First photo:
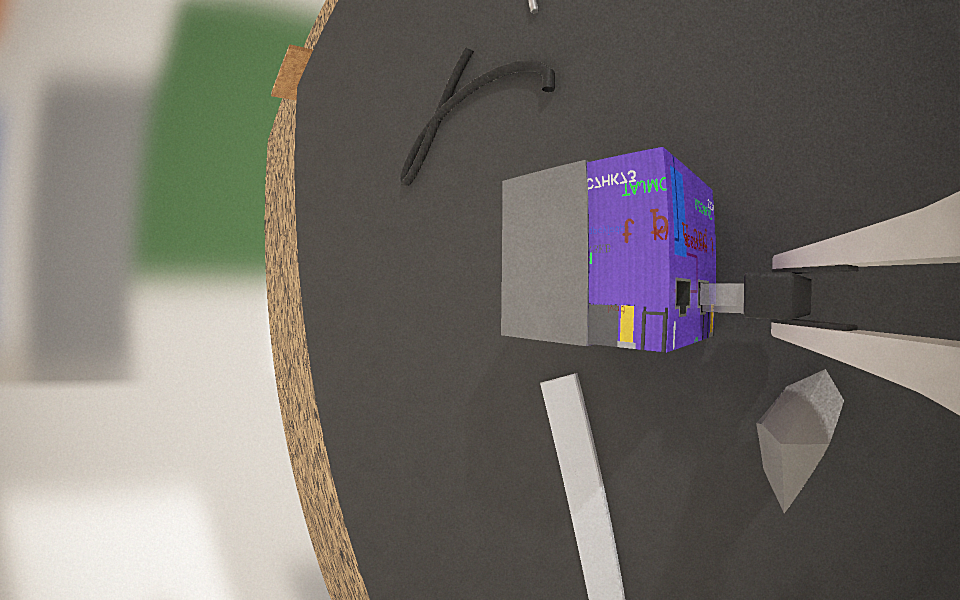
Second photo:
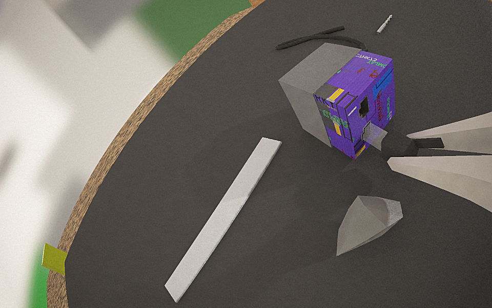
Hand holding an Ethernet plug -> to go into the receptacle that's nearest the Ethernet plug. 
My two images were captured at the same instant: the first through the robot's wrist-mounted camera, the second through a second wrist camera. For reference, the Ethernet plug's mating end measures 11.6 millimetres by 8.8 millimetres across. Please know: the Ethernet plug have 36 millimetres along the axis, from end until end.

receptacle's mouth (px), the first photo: [703, 293]
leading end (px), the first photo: [704, 294]
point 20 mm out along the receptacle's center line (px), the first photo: [762, 295]
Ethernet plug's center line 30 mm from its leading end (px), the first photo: [793, 296]
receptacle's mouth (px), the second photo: [367, 131]
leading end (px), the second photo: [367, 131]
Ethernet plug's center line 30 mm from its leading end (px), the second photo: [405, 155]
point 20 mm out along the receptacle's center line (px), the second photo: [392, 146]
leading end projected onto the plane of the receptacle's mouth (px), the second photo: [367, 131]
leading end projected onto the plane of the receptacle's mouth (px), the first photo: [703, 294]
